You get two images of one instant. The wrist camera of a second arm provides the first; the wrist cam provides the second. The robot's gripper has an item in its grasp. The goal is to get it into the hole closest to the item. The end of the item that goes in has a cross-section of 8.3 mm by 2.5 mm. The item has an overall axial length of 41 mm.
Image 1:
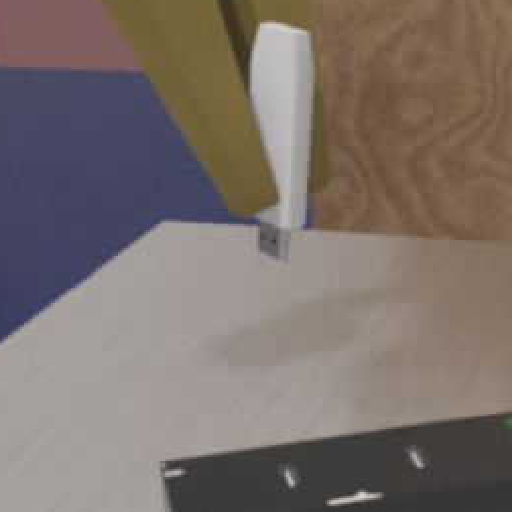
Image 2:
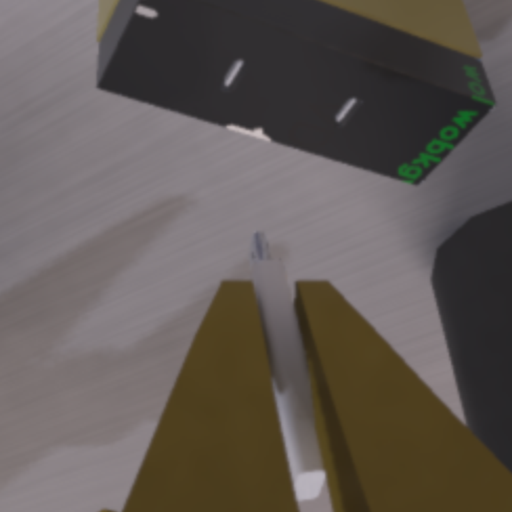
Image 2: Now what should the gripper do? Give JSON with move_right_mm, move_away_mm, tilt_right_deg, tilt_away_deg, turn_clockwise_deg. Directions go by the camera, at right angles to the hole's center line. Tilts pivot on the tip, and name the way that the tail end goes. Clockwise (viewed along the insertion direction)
{"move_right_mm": -1.4, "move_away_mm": 2.3, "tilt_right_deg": -6, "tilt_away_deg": -3, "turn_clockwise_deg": 23}
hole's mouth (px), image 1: (289, 475)
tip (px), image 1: (273, 256)
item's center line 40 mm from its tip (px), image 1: (284, 31)
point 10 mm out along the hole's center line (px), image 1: (286, 430)
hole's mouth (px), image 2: (234, 76)
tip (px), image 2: (256, 245)
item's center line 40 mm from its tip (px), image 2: (307, 482)
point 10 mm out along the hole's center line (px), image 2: (237, 111)
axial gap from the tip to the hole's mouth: 44.6 mm
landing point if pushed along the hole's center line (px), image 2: (240, 66)
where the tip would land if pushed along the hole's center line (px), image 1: (287, 468)

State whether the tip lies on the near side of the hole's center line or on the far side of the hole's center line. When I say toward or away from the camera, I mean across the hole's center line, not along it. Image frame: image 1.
far side

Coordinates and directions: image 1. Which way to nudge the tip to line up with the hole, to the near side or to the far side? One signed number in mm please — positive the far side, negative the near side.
-2.7

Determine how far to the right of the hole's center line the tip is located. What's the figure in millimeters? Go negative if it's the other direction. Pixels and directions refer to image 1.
-0.4
